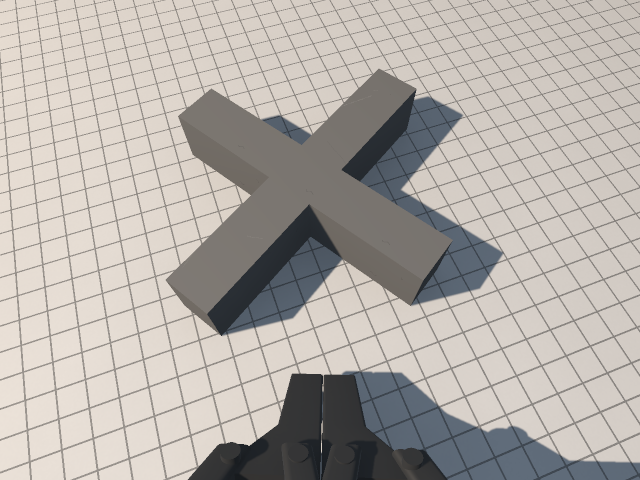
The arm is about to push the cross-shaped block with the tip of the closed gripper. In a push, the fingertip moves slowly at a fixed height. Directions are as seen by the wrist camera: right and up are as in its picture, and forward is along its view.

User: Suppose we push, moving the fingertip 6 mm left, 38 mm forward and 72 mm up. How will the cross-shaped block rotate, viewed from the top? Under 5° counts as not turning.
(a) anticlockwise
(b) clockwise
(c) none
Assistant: c
